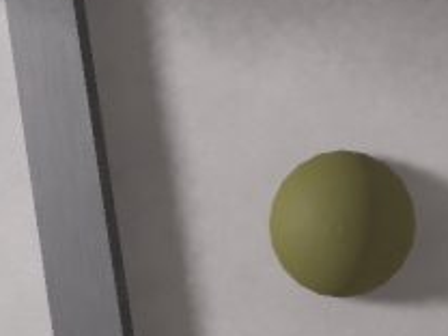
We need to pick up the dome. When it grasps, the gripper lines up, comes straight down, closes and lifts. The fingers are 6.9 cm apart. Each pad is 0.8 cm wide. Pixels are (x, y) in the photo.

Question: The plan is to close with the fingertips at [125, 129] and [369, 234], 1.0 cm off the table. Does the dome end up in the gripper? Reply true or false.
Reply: false
